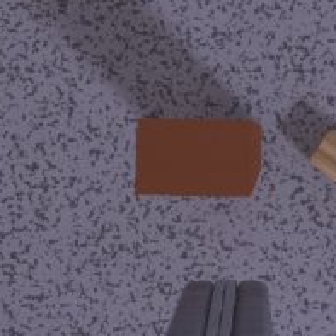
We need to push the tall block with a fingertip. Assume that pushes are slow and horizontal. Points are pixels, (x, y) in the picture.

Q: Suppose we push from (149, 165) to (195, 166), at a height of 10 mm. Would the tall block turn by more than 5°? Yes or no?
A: Yes
